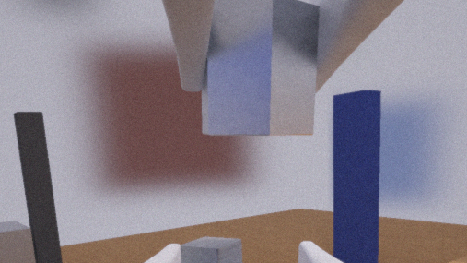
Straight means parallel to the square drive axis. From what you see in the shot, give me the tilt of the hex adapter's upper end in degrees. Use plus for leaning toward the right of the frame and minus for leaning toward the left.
3°

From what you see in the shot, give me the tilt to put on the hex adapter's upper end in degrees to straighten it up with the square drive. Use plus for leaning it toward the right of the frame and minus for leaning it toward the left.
-3°

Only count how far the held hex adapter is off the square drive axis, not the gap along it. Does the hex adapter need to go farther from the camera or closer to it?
Farther from the camera, by 4.4 mm.

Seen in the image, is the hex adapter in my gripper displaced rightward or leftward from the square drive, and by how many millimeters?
Rightward, 13.0 mm

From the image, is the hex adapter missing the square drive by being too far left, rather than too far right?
No

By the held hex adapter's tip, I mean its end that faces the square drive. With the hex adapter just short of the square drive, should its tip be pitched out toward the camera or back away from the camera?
Out toward the camera

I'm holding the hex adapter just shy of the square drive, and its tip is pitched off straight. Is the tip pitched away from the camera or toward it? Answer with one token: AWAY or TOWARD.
AWAY

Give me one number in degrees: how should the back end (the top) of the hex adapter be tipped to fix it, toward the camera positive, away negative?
-3°
